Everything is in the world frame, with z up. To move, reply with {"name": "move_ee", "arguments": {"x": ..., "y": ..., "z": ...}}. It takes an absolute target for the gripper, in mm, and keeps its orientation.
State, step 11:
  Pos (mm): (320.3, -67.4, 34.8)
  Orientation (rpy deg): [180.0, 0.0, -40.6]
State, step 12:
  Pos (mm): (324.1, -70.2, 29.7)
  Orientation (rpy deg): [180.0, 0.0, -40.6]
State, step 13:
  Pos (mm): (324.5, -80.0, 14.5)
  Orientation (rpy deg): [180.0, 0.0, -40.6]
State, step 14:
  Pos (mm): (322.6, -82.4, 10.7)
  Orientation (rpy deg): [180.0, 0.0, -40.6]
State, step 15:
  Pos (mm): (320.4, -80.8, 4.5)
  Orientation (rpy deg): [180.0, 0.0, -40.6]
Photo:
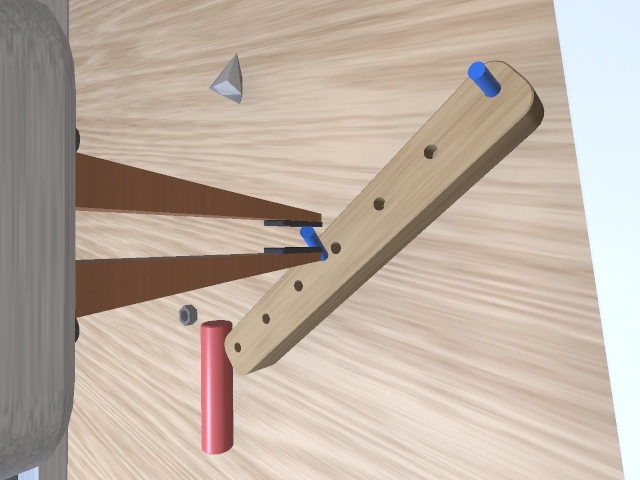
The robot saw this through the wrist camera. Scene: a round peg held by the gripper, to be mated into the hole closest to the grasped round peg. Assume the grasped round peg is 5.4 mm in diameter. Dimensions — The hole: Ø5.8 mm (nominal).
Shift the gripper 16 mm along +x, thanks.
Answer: {"name": "move_ee", "arguments": {"x": 336.4, "y": -80.8, "z": 4.5}}

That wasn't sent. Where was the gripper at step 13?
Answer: (324.5, -80.0, 14.5)

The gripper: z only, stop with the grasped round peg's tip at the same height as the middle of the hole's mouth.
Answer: {"name": "move_ee", "arguments": {"x": 320.4, "y": -80.8, "z": -5.4}}
